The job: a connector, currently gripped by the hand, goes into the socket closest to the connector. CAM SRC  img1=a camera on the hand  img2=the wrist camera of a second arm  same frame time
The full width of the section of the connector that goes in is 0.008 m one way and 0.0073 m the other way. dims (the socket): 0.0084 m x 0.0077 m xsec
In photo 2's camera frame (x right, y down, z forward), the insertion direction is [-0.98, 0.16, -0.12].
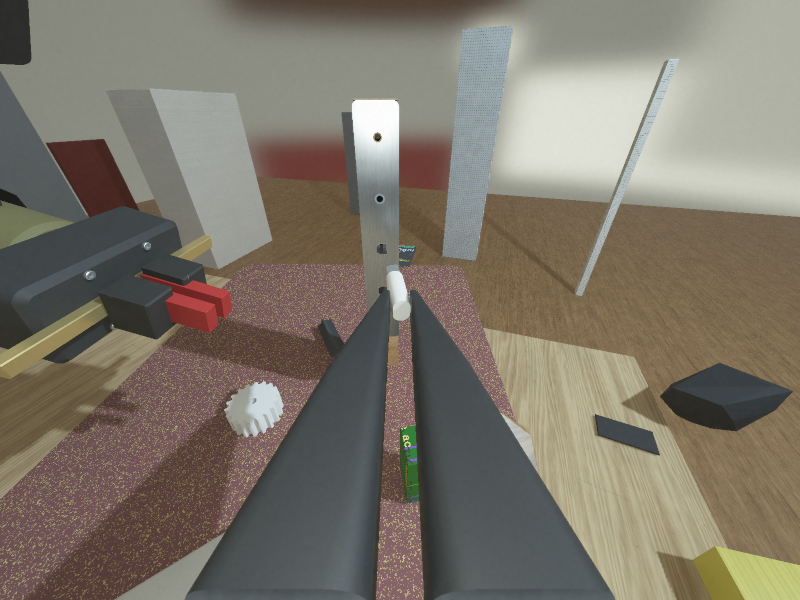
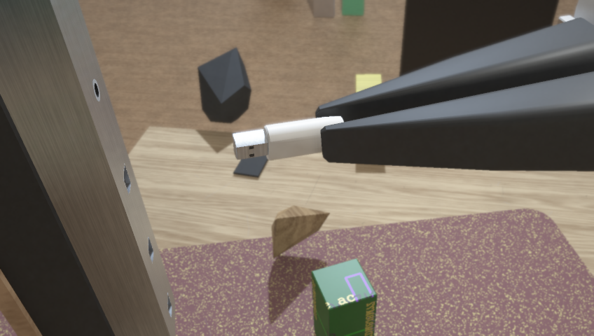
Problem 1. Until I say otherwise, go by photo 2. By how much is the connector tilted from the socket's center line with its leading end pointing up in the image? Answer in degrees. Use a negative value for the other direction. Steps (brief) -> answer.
Leading end at (234, 148)
30 mm back along its center line: (311, 136)
If it were straight, that would be at (313, 136)
The difference has a component of 0.0 px down in the image
At about 2.62 px/mm, that's 0.0 / 2.62 = 0.0 mm
Its rear end leans asin(0.0 / 30) = 0° that way
Answer: 0
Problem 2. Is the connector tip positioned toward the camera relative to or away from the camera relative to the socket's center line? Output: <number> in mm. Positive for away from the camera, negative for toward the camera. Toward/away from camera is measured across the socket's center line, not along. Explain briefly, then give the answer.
Photo 2: leading end at (234, 148), socket at (127, 180)
Photo 1: leading end at (391, 270), socket at (381, 249)
Let g be the gap along the axis, d the offset away from photo 2's camera, and s the offset downward in photo 2
s ≈ -5.6 mm
In photo 2 it looks 39.4 mm out along the axis: 0.98 g + 0.2 d = 39.4
In photo 1 it looks 6.1 mm across the axis (right is positive): 0.81 d - 0.59 s = 6.1
Solving: g = 39.5 mm, d = 3.5 mm
Answer: 3.5
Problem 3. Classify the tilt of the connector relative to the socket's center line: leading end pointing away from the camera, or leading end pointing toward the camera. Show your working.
If it were straight, the connector would be seen about 90° from end-on
It's seen about 96° from end-on
Its rear end leans 96 - 90 = 6° away from the camera, so its leading end points toward the camera
Answer: toward
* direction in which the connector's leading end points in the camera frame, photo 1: [-0.14, -0.59, 0.79]
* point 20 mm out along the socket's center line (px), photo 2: (183, 171)
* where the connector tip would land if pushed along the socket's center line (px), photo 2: (126, 164)
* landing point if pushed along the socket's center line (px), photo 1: (389, 245)
